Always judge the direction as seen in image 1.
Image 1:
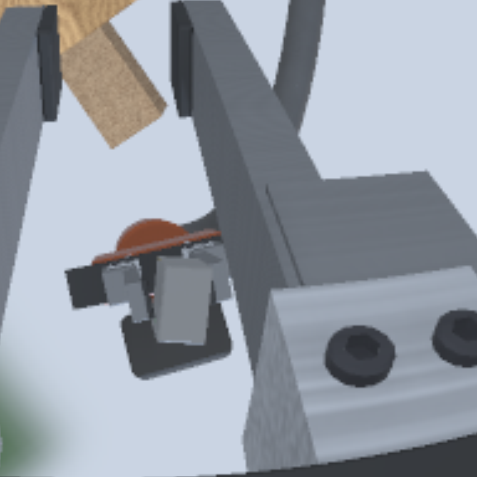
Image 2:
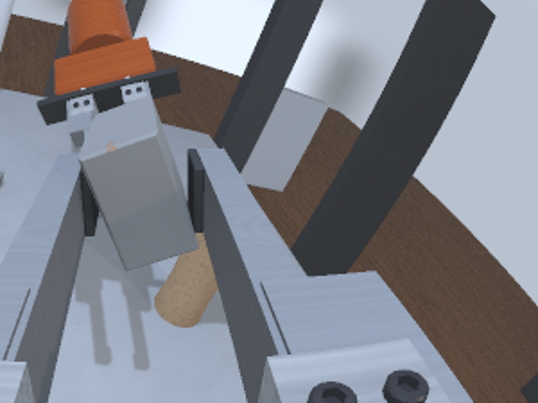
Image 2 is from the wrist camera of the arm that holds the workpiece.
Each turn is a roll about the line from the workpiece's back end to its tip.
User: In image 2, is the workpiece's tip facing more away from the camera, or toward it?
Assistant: Away
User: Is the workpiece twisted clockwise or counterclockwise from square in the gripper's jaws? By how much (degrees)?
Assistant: 18° clockwise
